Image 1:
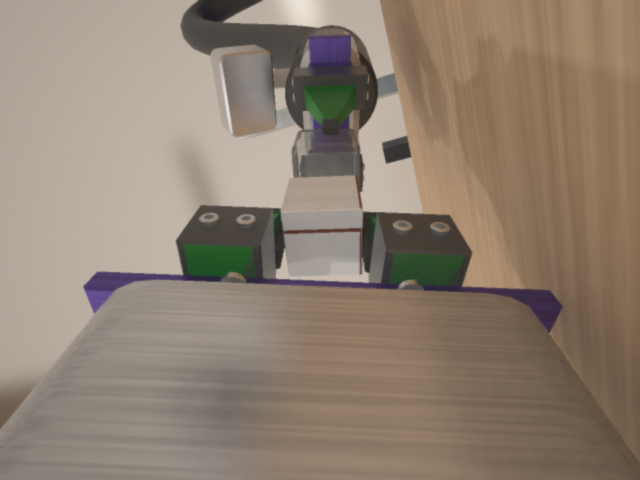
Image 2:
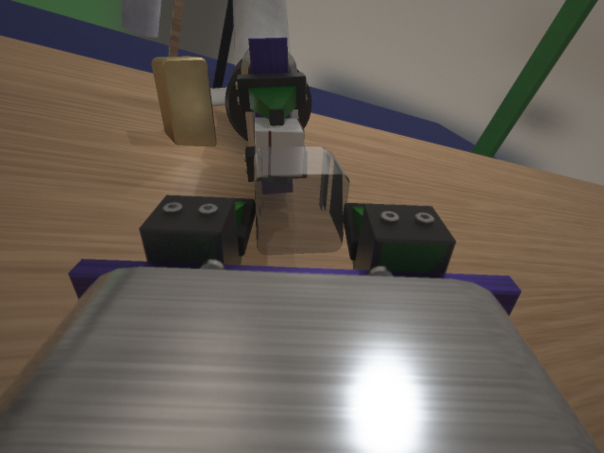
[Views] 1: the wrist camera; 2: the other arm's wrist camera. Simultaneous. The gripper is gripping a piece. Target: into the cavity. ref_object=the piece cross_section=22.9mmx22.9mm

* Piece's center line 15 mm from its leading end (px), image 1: [324, 227]
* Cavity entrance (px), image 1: [326, 183]
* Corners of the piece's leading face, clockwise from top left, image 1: [289, 177], [357, 174], [357, 233], [295, 235]
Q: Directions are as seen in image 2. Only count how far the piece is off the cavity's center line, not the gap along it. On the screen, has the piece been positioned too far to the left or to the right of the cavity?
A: It has been positioned too far to the left.
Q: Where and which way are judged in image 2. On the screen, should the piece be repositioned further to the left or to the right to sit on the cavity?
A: It should be repositioned further to the right.
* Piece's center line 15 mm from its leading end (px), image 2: [277, 145]
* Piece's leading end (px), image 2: [279, 155]
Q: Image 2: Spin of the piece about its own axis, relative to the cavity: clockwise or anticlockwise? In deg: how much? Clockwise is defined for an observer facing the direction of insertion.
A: 1 degree anticlockwise
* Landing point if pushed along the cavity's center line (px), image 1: [326, 177]
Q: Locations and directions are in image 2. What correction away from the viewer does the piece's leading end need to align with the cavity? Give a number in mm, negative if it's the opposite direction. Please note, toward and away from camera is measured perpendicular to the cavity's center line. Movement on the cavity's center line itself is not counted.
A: 0.6
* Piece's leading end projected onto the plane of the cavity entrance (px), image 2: [284, 179]
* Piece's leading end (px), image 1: [324, 206]
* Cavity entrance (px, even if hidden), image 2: [291, 178]
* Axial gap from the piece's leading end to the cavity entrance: 28.4 mm
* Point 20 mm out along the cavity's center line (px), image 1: [325, 203]
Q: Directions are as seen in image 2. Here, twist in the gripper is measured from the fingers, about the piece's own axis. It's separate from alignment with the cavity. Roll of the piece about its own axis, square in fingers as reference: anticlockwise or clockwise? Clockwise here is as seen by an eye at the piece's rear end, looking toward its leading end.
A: Anticlockwise
